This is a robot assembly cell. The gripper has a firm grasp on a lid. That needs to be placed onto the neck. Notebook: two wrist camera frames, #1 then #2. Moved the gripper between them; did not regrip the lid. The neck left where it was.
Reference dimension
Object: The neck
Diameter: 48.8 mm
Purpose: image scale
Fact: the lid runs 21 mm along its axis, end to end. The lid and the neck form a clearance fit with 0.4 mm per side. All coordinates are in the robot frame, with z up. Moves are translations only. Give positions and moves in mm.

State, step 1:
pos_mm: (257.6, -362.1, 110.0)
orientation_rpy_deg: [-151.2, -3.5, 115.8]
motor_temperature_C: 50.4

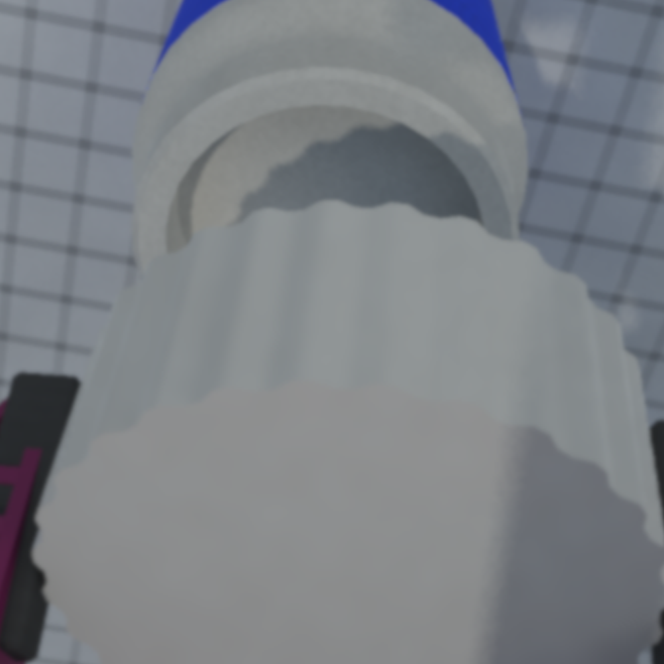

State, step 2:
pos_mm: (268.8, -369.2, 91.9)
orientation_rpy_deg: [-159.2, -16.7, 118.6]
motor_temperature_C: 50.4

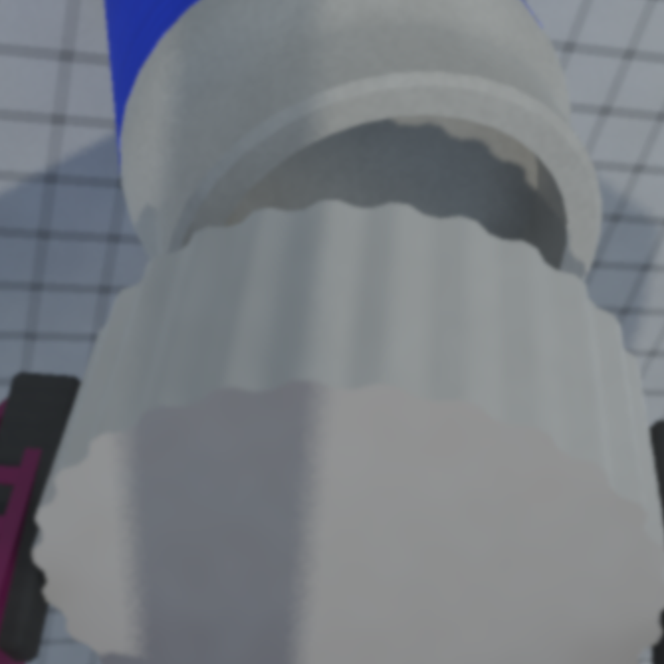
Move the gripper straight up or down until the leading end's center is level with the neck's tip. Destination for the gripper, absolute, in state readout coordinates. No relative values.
(268.8, -369.2, 78.1)

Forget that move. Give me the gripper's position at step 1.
(257.6, -362.1, 110.0)
